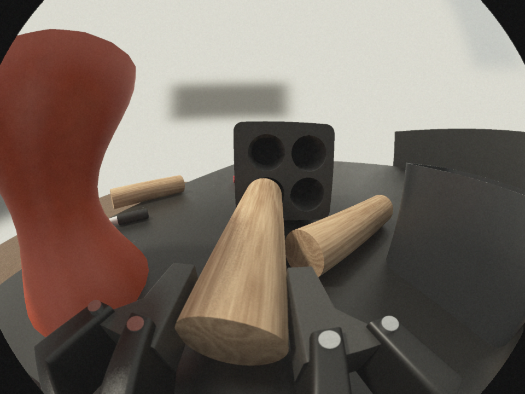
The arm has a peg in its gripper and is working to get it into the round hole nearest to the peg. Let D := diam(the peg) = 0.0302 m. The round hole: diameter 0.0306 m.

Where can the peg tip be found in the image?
(263, 195)
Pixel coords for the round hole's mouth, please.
(266, 195)
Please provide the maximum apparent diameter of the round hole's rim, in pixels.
36 px
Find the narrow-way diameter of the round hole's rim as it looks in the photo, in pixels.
34 px
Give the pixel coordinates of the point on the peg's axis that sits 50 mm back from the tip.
(257, 223)
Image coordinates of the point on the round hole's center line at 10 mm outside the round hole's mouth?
(266, 198)
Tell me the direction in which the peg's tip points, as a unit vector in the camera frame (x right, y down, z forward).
[0.08, -0.32, 0.94]
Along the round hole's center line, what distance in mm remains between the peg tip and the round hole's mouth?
Unclear from this far: about 0 to 14 mm. A closer look would settle it.
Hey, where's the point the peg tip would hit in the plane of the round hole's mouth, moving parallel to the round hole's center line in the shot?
(263, 195)
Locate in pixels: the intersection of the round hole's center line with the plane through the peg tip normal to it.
(266, 195)
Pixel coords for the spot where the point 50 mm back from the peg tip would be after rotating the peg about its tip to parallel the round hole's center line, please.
(264, 218)
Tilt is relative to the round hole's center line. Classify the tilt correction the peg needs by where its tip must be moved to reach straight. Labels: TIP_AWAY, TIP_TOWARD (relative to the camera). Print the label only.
TIP_AWAY
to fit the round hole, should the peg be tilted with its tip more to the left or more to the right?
left
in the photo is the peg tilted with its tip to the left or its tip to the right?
right
